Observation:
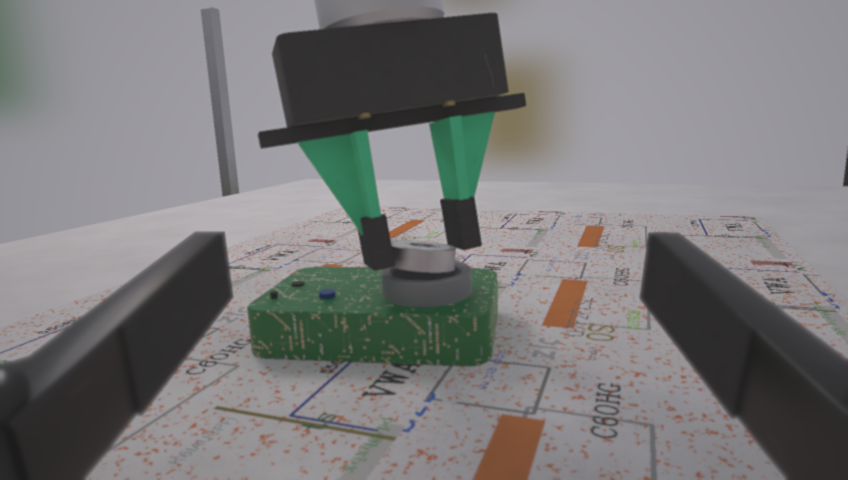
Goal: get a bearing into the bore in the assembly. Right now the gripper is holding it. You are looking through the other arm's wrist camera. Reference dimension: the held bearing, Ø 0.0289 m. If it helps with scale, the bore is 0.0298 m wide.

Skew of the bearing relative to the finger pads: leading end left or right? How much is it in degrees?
14 degrees left
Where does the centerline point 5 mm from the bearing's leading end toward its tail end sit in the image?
(421, 254)
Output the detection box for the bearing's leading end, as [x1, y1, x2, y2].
[386, 259, 454, 272]
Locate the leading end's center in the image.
(420, 265)
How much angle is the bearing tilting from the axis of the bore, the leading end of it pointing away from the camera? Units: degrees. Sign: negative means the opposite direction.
-6
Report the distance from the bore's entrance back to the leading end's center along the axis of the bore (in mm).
2
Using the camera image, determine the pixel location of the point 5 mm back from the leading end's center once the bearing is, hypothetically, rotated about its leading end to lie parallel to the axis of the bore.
(419, 254)
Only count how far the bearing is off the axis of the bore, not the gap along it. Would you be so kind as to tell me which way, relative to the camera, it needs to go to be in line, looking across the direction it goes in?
Away from the camera
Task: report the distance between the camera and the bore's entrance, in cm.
24.4 cm
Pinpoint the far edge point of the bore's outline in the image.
(425, 260)
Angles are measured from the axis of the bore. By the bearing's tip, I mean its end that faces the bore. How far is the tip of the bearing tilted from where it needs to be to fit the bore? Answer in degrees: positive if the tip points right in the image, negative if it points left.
-7°
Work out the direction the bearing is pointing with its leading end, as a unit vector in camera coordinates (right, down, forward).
[-0.09, 0.99, 0.11]
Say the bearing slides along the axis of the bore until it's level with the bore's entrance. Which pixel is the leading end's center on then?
(420, 271)
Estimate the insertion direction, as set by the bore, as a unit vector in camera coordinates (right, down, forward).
[0.04, 0.97, 0.22]
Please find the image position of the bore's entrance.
(426, 269)
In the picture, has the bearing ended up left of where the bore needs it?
Yes
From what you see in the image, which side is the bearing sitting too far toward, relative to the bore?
The left
